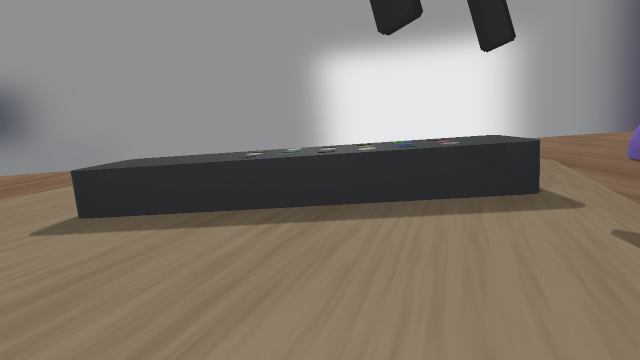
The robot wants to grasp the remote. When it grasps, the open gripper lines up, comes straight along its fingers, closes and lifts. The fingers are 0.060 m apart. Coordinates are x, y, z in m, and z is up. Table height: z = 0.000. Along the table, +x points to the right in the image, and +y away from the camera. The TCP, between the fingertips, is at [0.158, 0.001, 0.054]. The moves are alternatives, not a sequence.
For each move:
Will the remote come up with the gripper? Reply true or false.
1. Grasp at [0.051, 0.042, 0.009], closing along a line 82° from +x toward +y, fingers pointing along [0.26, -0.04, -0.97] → true
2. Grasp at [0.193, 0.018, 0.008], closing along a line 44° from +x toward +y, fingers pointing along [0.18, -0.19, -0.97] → false
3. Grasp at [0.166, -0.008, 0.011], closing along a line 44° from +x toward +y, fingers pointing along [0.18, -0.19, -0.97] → false
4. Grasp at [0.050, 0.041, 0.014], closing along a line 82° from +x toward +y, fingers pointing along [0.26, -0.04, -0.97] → true
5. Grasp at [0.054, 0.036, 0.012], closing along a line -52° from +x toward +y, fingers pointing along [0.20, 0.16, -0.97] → false
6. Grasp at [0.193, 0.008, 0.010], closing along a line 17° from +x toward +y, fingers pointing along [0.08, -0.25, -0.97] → false
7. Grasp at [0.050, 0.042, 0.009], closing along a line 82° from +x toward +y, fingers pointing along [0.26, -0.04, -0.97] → true
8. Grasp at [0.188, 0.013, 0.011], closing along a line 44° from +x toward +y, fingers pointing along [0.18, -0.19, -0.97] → false
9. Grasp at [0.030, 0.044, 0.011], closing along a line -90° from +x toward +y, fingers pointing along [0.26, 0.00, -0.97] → true
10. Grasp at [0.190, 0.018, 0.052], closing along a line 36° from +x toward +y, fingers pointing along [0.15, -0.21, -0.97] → false
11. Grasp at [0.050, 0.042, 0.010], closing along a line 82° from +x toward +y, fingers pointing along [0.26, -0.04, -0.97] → true
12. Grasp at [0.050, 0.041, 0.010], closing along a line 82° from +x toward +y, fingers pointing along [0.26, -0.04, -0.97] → true
